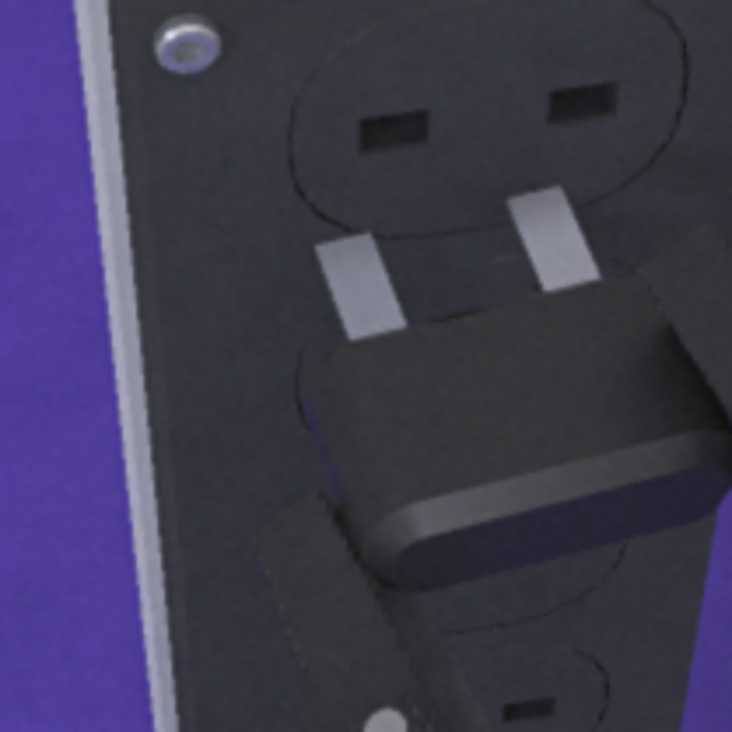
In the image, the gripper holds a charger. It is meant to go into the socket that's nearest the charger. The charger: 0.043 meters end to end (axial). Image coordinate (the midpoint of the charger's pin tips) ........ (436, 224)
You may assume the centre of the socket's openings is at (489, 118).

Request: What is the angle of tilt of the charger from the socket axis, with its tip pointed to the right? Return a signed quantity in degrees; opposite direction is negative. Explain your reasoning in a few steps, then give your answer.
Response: Tip at (436, 224)
30 mm back along its center line: (521, 433)
If it were straight, that would be at (497, 434)
The difference has a component of 23.2 px to the right
At about 9.5 px/mm, that's 23.2 / 9.5 = 2.4 mm
Its tail end leans asin(2.4 / 30) = 5° that way, so its tip points to the left
So: -5
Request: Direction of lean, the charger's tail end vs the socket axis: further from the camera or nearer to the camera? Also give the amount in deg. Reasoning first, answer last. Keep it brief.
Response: Tip at (436, 224)
30 mm back along its center line: (521, 433)
If it were straight, that would be at (497, 434)
The difference has a component of 6.9 px further from the camera
At about 5.62 px/mm, that's 6.9 / 5.62 = 1.2 mm
Its tail end leans asin(1.2 / 30) = 2° that way, so its tip points nearer to the camera
So: 2° further
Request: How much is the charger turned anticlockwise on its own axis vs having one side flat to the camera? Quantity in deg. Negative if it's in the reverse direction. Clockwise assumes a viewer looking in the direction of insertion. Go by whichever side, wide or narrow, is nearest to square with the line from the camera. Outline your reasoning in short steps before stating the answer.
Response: Across its tip, its midline runs from (314, 254) to (558, 194)
Square to the camera, that would run from (319, 273) to (555, 175)
So it's rolled about 14° clockwise
So: -14
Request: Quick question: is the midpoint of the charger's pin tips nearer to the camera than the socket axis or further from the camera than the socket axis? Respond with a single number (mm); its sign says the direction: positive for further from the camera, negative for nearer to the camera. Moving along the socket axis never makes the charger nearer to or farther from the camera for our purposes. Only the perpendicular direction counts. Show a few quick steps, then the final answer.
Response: Tip at (436, 224), socket at (489, 118)
Gap along the axis ≈ 15.8 mm
Pushed straight in, it lands at (407, 122)
Its miss has a component of 20.9 px nearer to the camera
Scale that way ≈ 5.98 px/mm
Offset = 20.9 / 5.98 = 3.5 mm
So: -3.5
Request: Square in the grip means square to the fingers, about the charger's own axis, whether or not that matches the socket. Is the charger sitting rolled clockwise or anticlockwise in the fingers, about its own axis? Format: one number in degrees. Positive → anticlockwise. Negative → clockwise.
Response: -25
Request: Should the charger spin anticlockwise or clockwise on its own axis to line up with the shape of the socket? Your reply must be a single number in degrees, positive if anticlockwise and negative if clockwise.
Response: -2
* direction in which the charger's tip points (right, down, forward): [-0.29, -0.81, 0.51]
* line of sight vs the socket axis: 48°
